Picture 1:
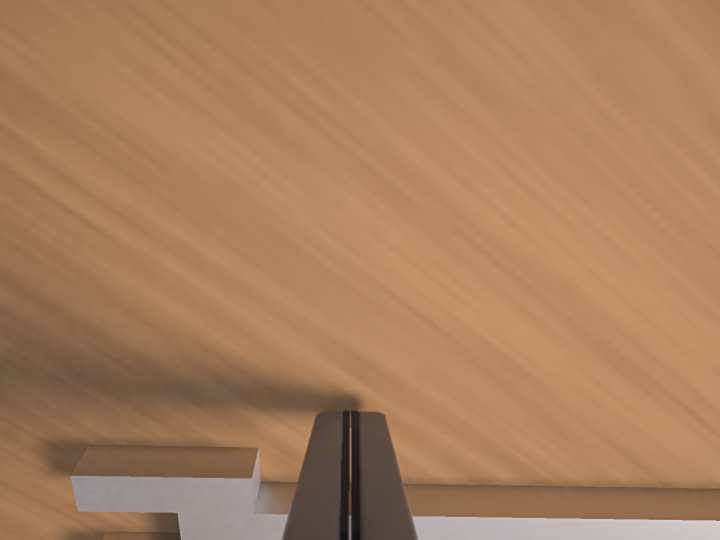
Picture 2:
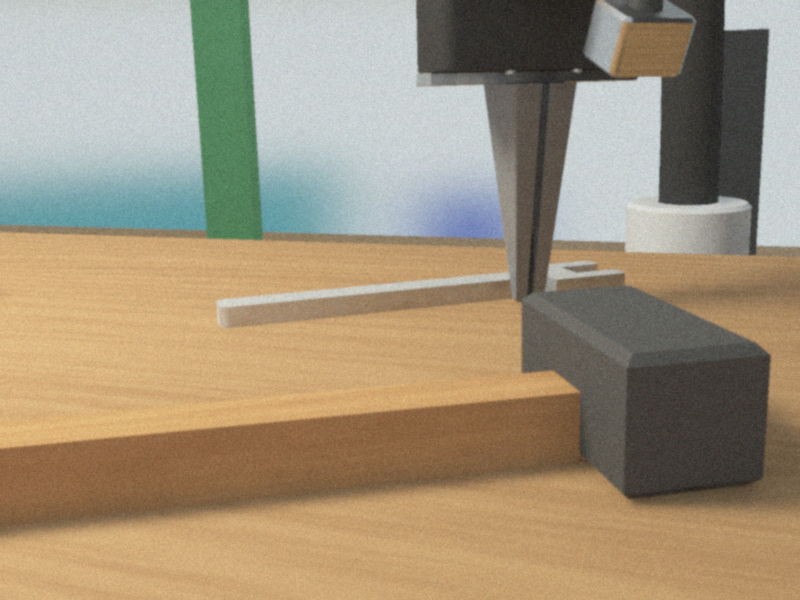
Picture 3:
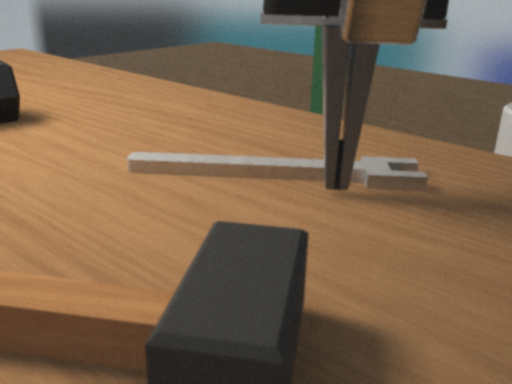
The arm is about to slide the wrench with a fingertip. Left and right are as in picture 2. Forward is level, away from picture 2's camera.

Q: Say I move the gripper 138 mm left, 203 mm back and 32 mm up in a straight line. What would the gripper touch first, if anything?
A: Nothing
